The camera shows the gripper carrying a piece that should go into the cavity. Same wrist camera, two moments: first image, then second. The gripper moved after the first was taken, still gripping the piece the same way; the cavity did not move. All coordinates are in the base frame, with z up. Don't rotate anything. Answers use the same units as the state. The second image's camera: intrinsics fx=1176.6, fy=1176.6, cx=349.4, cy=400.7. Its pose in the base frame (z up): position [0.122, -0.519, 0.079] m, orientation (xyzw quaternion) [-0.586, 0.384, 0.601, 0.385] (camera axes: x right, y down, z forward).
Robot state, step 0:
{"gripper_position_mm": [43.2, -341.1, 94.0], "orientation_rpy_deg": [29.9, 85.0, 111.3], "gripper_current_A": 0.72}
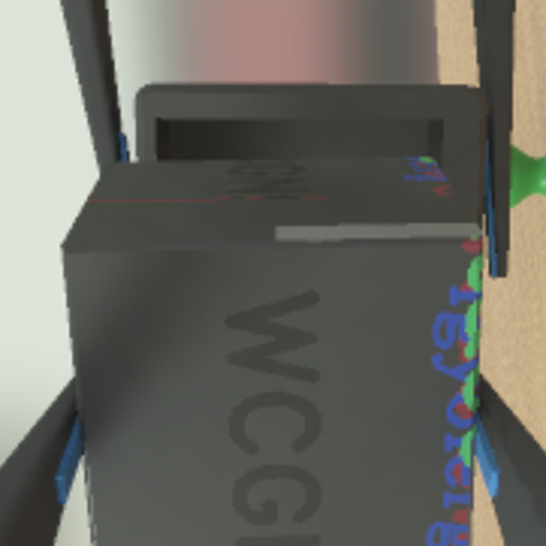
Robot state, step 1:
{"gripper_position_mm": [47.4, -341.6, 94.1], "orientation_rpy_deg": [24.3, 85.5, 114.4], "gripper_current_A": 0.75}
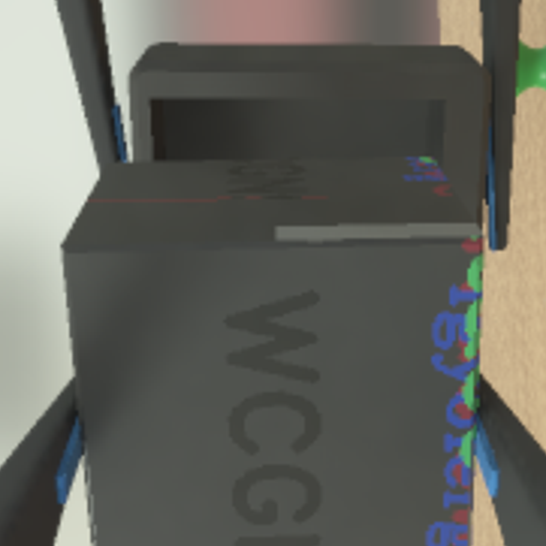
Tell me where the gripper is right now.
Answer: [47.4, -341.6, 94.1]
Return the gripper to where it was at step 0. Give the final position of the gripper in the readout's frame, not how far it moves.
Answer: [43.2, -341.1, 94.0]
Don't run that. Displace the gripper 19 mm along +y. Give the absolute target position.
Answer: [47.4, -322.6, 94.1]
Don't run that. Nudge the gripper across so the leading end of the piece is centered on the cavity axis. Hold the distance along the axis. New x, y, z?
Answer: [51.7, -341.2, 89.0]
